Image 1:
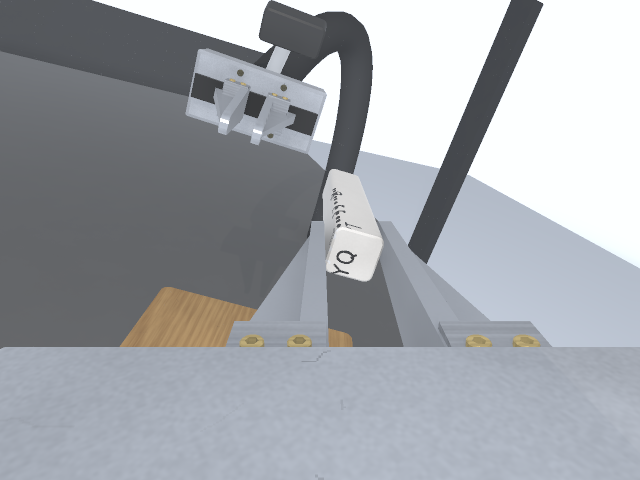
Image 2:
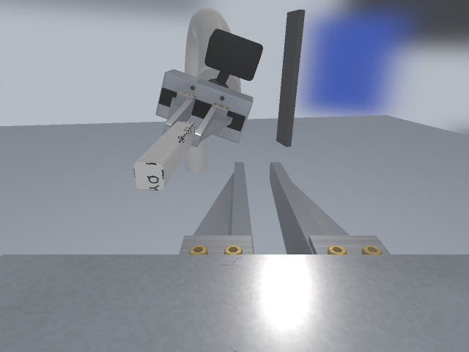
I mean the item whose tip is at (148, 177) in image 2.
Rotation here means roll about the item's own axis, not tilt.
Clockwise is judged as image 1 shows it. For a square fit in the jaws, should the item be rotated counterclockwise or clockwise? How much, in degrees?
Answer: counterclockwise, 17 deg
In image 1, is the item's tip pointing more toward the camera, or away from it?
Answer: away
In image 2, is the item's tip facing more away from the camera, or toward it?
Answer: toward
